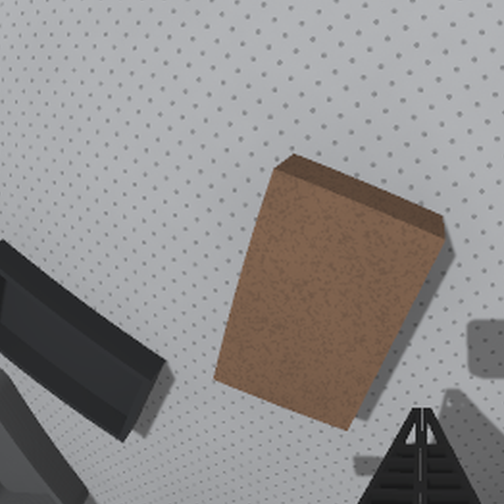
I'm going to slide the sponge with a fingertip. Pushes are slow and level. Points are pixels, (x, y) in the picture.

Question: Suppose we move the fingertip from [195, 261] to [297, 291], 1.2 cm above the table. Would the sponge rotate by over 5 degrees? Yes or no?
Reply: No
